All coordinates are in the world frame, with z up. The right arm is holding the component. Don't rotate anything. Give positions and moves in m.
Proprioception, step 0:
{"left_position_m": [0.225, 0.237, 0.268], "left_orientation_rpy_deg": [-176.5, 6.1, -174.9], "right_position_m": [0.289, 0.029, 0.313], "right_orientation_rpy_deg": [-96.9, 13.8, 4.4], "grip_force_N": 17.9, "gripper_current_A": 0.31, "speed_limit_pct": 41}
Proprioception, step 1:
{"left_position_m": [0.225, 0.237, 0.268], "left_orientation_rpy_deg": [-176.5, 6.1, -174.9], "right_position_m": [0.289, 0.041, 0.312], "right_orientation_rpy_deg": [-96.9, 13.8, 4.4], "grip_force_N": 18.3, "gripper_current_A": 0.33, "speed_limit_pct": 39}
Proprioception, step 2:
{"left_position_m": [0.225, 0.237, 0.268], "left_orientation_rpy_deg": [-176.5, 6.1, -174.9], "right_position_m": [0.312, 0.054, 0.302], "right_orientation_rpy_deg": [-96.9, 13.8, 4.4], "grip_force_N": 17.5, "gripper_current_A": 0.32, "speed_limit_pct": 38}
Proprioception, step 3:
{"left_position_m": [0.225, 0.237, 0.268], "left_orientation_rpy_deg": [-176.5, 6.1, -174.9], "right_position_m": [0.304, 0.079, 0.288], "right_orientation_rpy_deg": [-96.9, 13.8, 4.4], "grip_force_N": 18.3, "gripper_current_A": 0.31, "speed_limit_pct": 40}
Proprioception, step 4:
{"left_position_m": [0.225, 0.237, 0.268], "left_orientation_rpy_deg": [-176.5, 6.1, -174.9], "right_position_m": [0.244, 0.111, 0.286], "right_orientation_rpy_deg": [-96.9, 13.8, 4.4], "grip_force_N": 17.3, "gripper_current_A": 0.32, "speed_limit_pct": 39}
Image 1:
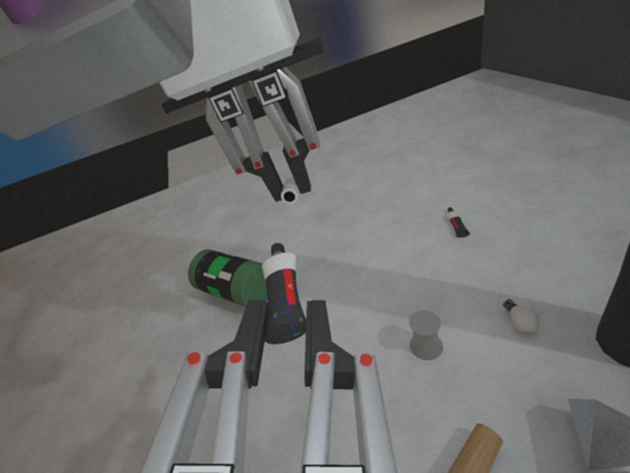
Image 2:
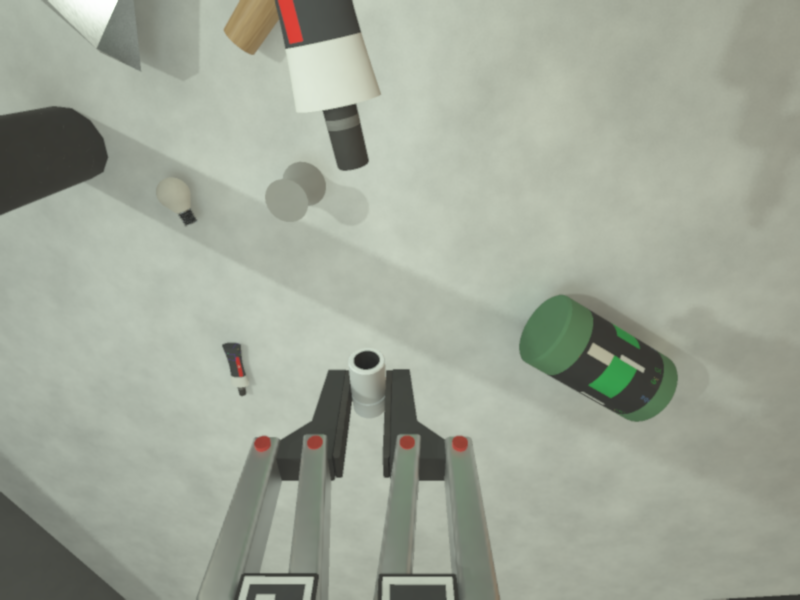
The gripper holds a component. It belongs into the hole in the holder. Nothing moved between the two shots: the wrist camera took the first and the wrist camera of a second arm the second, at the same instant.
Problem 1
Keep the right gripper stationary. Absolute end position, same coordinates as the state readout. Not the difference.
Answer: [0.244, 0.111, 0.286]
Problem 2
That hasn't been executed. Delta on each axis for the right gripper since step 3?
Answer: [-0.060, 0.032, -0.002]
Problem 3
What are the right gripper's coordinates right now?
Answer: [0.244, 0.111, 0.286]
